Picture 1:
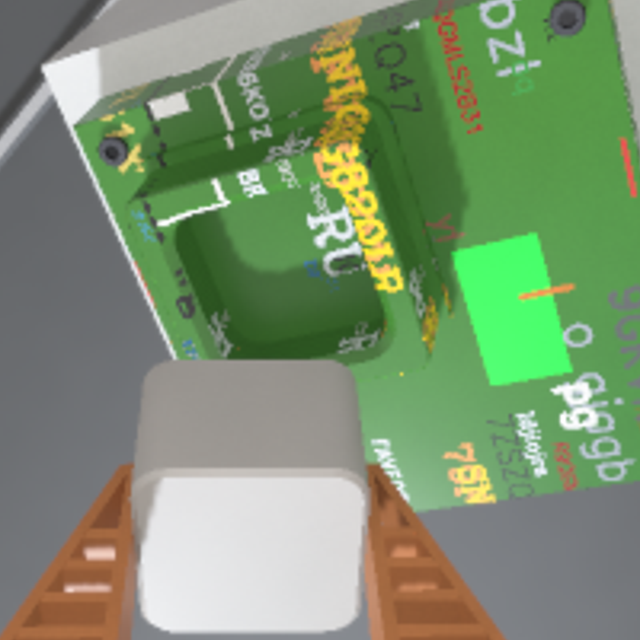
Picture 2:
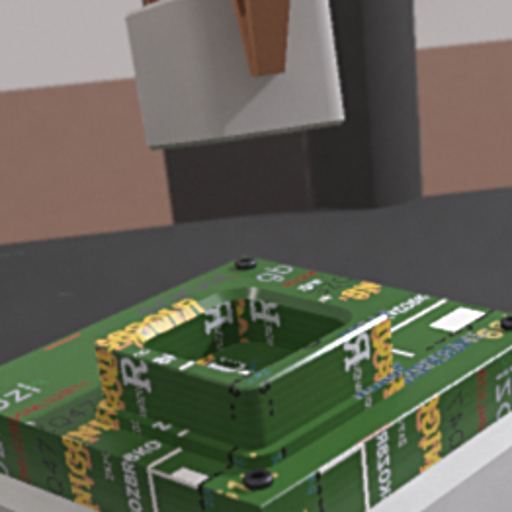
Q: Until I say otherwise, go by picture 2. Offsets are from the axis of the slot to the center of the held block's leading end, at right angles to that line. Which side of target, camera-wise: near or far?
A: Far.
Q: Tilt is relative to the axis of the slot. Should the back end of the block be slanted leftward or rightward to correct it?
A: It should be slanted rightward.
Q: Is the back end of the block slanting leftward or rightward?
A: It slants leftward.
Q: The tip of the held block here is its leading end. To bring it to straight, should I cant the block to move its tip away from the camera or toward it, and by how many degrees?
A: Tip away from the camera, 14°
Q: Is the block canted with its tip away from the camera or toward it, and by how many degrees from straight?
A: Tip toward the camera, 14°
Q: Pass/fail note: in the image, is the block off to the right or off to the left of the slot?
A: Off to the right
